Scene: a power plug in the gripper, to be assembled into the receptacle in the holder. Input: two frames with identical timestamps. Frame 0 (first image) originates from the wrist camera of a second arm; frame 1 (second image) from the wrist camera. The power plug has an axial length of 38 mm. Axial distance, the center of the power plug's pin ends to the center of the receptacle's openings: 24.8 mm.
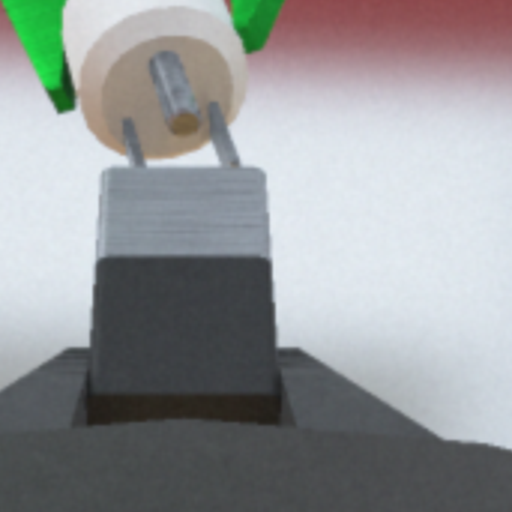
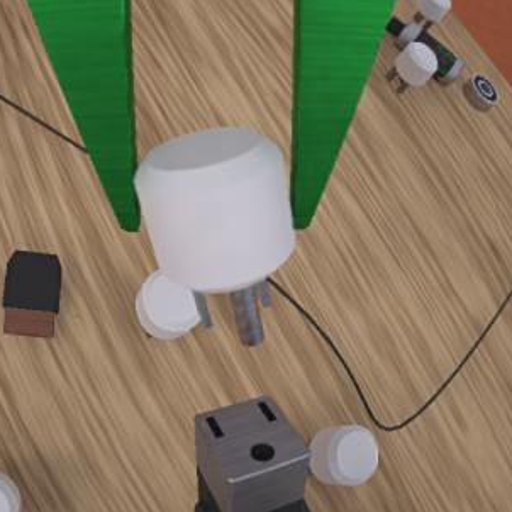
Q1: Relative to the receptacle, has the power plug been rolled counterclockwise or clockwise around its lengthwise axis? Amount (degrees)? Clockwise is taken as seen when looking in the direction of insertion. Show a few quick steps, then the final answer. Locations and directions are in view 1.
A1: Across its tip, its midline runs from (138, 169) to (240, 149)
Matched to the receptacle, that would run from (137, 165) to (240, 153)
So it's rolled about 5° clockwise
Final answer: 5° clockwise

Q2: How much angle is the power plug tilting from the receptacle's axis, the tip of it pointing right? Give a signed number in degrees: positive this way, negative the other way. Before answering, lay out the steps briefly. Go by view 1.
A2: Tip at (189, 159)
30 mm back along its center line: (148, 42)
If it were straight, that would be at (188, 38)
The difference has a component of 39.8 px left
At about 6.63 px/mm, that's 39.8 / 6.63 = 6.0 mm
Its tail end leans asin(6.0 / 30) = 12° that way, so its tip points right
Final answer: 12

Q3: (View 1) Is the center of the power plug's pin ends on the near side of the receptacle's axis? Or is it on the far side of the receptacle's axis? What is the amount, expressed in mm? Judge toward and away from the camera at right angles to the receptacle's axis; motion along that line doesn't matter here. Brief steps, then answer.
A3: View 1: tip at (189, 159), receptacle at (183, 235)
View 2: tip at (242, 323), receptacle at (250, 434)
Let g be the gap along the axis, d the offset away from view 1's camera, and s the offset to the right in view 1
s ≈ 0.8 mm
In view 1 it looks 10.4 mm out along the axis: 0.65 g - 0.76 d = 10.4
In view 2 it looks 22.0 mm out along the axis: 0.68 g + 0.66 d + 0.32 s = 22.0
Solving: g = 24.7 mm, d = 7.5 mm
Final answer: 7.5 mm to the far side
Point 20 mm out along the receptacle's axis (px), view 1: (183, 136)
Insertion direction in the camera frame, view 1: [0.01, 0.69, -0.73]
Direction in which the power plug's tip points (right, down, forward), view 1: [0.21, 0.66, -0.72]
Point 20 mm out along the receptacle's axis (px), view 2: (253, 364)
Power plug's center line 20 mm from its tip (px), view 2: (222, 237)
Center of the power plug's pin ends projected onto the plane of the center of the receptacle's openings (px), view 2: (240, 412)
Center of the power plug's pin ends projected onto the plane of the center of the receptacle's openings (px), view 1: (189, 281)
